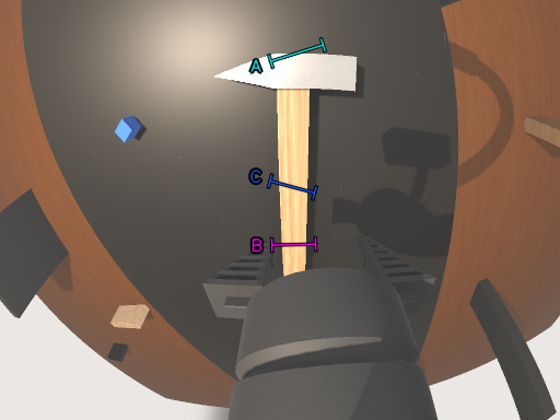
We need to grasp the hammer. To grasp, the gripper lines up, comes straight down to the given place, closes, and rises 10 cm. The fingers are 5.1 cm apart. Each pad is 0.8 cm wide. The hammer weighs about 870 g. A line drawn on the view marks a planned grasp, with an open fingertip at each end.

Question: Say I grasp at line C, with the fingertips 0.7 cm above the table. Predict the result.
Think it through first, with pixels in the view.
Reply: Open fingertips: (270, 181) and (314, 192)
Way in: clear.
The fingers overlap it by 1.6 cm from their tips.
Width at the pads: 3.1 cm
Once gripped, the pads press on it about 15° from head-on.
Weight: about 870 g
Center of mass: (297, 87), 10.7 cm horizontally from the middle of where it's gripped
That's more twist than the pads can resist.
Answer: It swings in the fingers, since they grip too far from its center of mass.
